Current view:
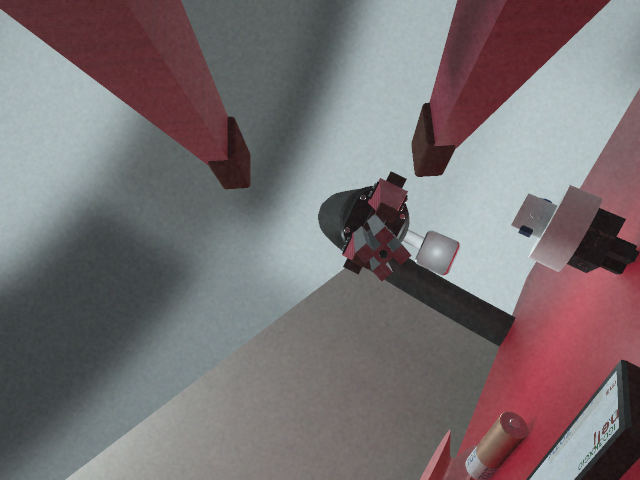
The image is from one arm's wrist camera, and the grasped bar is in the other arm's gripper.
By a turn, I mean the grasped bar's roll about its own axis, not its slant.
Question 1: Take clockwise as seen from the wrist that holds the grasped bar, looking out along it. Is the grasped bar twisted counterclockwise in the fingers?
yes
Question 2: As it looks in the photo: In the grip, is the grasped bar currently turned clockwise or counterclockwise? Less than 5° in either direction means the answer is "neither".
clockwise
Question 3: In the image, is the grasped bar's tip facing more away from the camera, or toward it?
toward
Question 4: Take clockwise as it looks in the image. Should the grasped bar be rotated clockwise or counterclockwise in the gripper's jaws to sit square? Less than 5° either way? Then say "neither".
counterclockwise
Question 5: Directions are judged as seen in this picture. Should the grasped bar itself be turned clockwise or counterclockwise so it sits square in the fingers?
counterclockwise
